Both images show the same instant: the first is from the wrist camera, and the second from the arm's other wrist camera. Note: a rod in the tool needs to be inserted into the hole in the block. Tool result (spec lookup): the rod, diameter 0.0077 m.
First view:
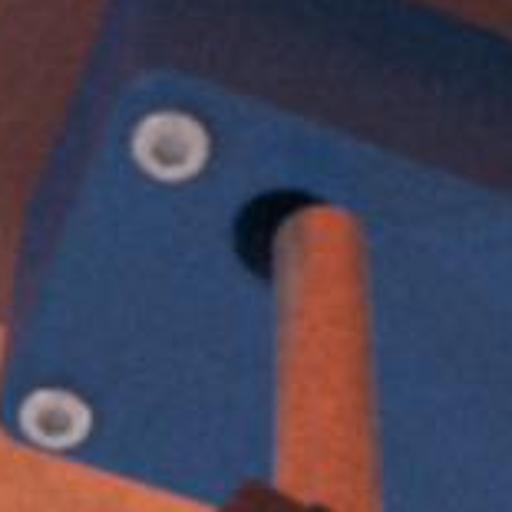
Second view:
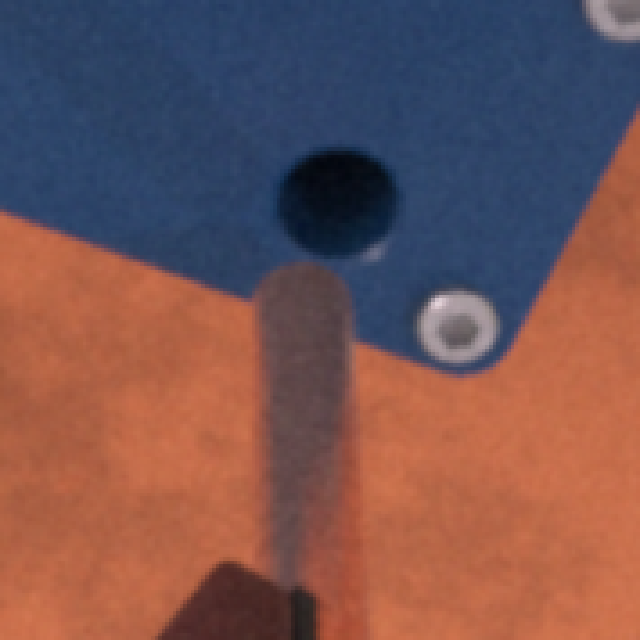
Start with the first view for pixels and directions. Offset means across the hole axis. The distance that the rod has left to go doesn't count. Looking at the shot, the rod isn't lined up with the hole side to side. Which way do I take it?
Left
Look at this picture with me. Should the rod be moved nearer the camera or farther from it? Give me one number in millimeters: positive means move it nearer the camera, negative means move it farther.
-3.9 mm
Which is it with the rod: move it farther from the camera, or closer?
Move it farther from the camera, 3.9 mm.
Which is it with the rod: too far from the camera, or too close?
Too close to the camera, 3.9 mm.
